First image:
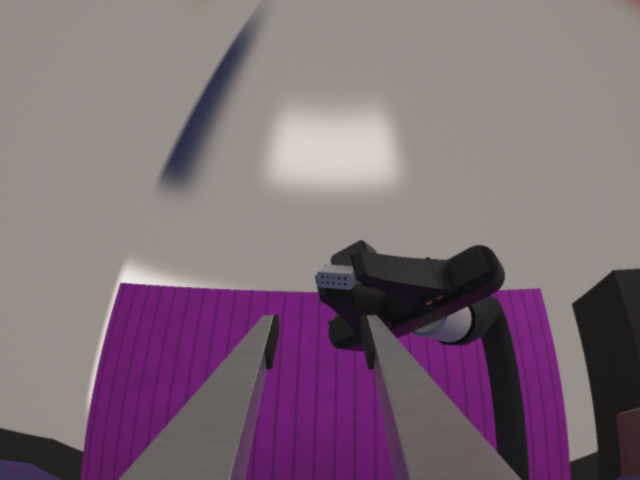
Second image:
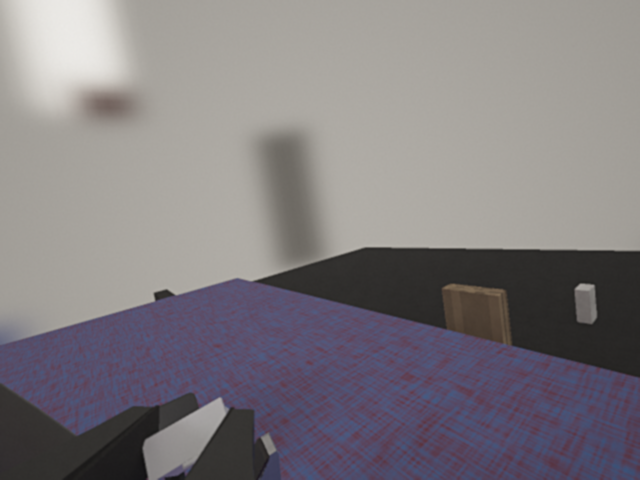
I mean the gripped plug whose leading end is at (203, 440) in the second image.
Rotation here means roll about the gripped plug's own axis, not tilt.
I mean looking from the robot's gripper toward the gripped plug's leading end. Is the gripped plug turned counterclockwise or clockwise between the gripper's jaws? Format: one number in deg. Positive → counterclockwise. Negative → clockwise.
+32

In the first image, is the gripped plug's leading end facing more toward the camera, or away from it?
Toward

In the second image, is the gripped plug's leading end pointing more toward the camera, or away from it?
Away
